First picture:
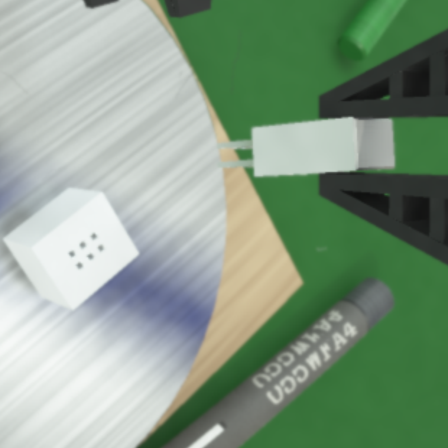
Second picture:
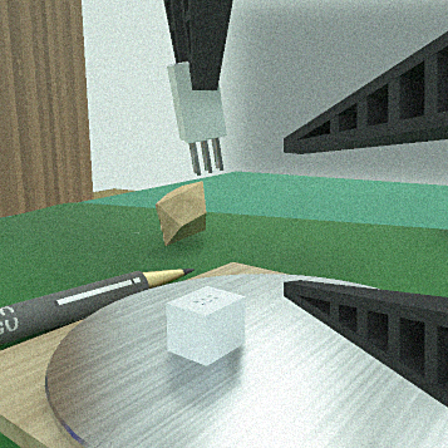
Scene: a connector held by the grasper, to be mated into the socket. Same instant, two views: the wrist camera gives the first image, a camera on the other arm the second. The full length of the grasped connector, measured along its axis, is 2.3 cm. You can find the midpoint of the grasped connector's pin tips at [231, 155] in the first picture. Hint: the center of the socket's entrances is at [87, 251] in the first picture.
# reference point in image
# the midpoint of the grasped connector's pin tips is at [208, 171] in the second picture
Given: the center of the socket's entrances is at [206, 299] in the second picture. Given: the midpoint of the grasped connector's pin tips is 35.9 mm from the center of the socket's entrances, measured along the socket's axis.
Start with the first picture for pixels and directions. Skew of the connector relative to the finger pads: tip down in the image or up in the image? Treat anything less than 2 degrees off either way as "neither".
down
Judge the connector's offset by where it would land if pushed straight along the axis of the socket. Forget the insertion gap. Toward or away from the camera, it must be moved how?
Toward the camera
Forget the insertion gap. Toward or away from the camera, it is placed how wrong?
Too far away from the camera
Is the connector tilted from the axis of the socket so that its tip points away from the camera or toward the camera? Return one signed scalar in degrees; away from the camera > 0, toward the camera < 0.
-9.1
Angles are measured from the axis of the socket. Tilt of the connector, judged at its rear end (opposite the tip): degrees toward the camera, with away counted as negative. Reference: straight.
-9.1°
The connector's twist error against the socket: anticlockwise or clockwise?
The twist error is clockwise.
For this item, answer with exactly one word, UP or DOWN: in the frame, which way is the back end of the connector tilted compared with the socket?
UP
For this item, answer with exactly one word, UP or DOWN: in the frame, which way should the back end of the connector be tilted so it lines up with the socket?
DOWN
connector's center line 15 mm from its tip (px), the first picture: [321, 148]
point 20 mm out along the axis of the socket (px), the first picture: [147, 267]
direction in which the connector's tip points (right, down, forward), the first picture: [-0.75, 0.07, 0.65]
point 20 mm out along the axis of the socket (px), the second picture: [205, 225]
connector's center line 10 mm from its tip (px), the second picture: [201, 125]
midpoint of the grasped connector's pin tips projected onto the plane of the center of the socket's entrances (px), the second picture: [211, 327]
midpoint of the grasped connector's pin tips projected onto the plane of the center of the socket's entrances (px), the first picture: [105, 151]
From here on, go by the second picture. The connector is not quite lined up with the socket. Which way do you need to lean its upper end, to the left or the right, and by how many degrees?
To the right, 8.4°
